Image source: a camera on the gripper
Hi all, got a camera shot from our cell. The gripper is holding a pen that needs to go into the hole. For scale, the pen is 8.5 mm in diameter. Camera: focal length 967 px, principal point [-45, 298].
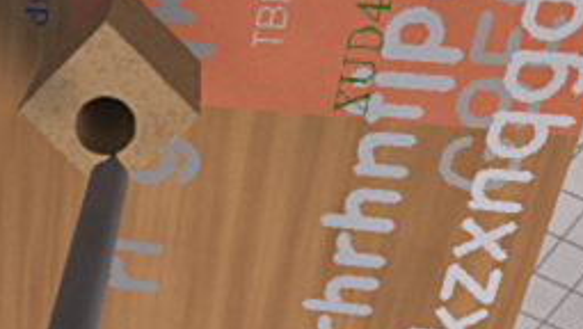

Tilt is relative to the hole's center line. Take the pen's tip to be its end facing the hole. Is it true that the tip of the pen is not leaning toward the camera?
No

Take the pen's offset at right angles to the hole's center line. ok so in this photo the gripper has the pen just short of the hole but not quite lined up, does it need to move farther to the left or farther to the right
farther to the left
